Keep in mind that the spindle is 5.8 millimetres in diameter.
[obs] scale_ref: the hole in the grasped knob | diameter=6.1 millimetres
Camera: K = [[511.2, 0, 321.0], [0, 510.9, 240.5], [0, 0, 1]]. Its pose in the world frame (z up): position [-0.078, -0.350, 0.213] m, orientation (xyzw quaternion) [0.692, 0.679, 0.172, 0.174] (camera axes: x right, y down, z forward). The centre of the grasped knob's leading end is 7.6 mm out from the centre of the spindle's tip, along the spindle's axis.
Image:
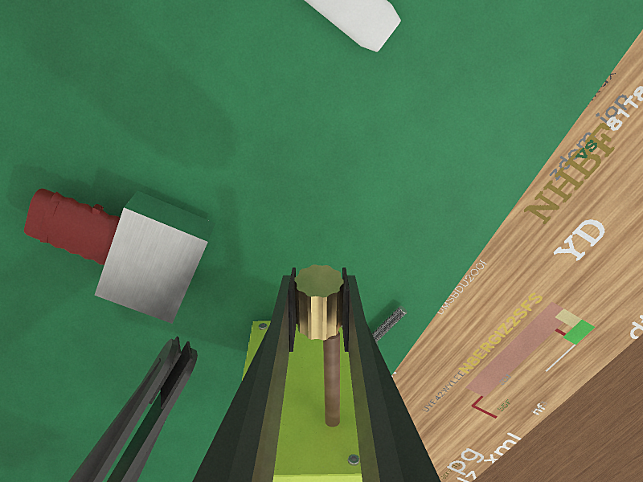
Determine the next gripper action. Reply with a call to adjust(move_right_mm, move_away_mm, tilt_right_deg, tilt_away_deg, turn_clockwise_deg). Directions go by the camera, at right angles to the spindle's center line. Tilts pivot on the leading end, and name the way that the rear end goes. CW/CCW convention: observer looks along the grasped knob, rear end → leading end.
adjust(4.0, 4.8, -1, 10, 0)

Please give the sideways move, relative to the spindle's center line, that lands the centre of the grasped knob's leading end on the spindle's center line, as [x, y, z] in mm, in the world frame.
[0.0, 4.0, -4.8]

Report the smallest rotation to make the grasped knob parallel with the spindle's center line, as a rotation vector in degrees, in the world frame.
[0, -10, 1]

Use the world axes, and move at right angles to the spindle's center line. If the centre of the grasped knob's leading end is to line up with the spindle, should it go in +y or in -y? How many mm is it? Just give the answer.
+y, 4.0 mm

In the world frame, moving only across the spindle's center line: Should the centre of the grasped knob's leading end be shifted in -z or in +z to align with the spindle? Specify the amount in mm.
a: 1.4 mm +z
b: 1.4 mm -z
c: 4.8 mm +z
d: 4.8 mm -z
d

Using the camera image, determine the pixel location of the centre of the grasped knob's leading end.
[319, 322]

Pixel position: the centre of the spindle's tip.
[331, 331]

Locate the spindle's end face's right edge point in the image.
[337, 331]

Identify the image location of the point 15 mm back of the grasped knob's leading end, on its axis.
[319, 288]

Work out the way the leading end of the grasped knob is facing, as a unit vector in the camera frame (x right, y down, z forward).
[0.00, 0.79, 0.61]

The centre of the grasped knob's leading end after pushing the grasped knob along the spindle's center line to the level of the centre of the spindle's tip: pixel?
[319, 341]
